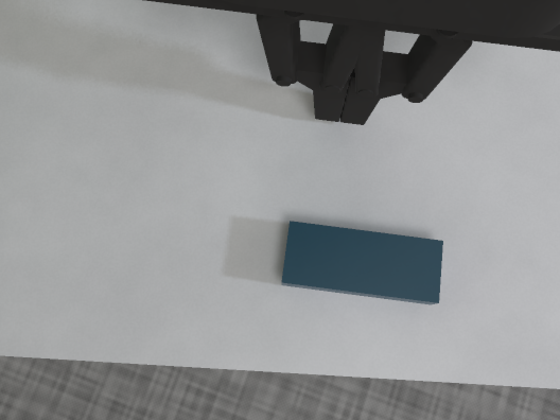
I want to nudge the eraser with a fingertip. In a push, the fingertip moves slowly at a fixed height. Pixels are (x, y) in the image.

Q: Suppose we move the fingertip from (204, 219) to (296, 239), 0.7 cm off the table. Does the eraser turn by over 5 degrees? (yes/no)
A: no
